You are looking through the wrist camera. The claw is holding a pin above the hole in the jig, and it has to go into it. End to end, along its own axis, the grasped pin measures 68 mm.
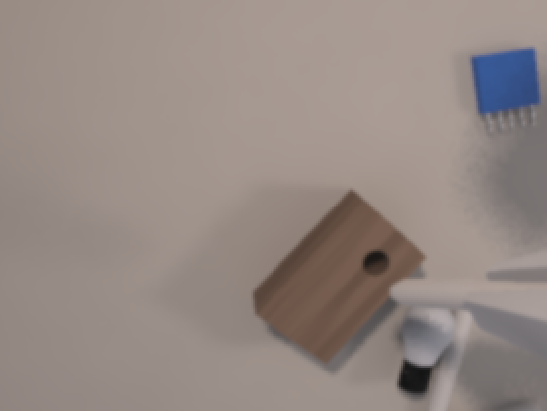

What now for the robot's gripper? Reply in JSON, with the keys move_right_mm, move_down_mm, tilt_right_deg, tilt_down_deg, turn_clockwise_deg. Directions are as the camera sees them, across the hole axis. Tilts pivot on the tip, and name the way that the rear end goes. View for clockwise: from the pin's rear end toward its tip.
{"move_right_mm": 0.3, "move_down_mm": 0.1, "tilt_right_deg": -25, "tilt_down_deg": 12, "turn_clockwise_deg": 0}
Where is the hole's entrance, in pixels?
(376, 263)
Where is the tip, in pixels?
(396, 291)
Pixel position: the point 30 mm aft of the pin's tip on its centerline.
(459, 294)
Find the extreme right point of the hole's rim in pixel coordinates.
(389, 261)
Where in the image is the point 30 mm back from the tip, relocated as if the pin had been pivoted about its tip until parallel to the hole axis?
(422, 326)
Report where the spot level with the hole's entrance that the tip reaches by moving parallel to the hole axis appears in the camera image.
(375, 263)
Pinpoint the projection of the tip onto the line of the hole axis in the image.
(397, 292)
